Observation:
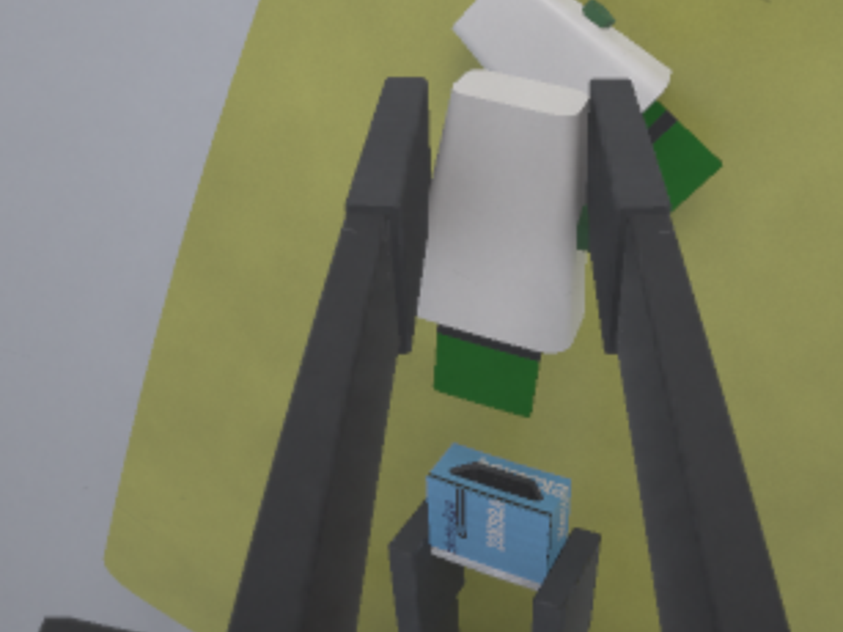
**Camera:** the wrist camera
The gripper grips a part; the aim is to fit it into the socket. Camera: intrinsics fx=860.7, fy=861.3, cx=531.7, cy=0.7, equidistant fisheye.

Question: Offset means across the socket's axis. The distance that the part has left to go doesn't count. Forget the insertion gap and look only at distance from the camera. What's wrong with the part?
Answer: Too close to the camera.
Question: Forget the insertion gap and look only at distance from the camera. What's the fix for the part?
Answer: Move it away from the camera.
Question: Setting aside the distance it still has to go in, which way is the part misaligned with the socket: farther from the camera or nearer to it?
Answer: Nearer
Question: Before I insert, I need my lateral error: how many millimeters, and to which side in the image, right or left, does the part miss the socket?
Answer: 2.7 mm, left
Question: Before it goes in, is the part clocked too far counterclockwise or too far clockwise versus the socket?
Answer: counterclockwise
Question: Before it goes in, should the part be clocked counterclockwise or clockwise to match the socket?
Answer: clockwise
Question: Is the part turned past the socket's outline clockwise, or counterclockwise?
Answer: counterclockwise
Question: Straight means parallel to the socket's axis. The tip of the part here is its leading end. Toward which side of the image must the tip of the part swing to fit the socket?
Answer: Right
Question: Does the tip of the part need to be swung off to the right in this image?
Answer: Yes.
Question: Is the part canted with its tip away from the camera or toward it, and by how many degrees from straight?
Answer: Tip away from the camera, 3°
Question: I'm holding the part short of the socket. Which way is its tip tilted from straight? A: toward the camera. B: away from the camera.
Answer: B
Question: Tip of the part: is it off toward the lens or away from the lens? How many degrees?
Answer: Away from the lens, 3°
